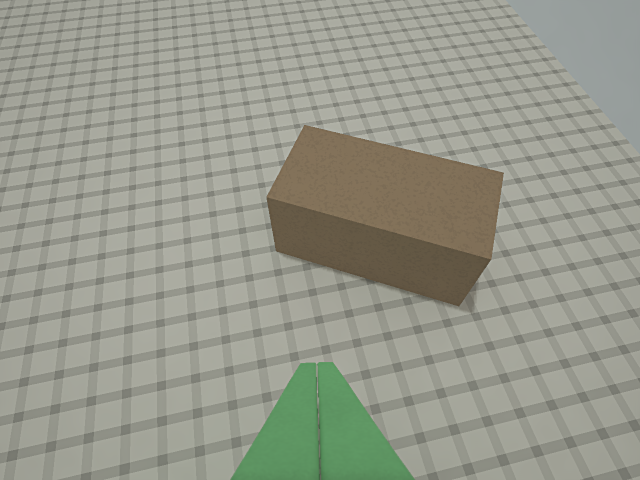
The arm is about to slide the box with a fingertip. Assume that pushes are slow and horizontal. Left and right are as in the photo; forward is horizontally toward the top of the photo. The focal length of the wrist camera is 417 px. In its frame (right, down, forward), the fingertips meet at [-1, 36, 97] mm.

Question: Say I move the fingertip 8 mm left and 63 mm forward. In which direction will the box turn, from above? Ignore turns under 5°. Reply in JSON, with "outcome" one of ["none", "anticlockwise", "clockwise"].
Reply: {"outcome": "clockwise"}
